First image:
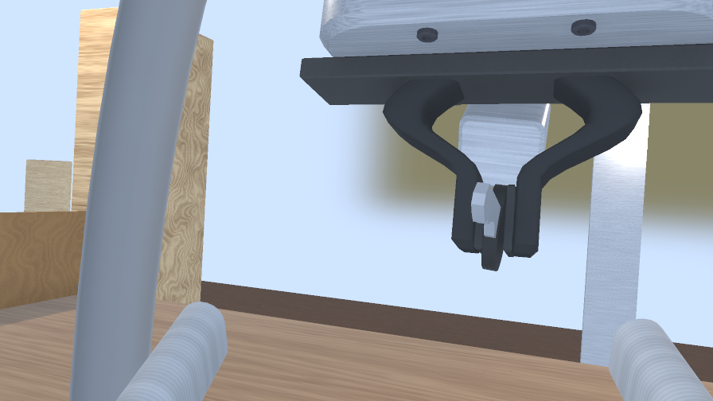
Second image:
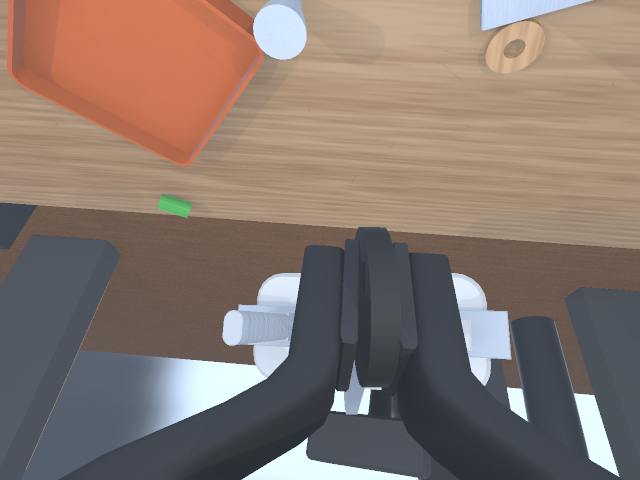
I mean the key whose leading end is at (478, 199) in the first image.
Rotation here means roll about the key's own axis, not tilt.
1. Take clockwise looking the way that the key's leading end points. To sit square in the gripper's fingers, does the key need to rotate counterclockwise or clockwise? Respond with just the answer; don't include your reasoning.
Clockwise
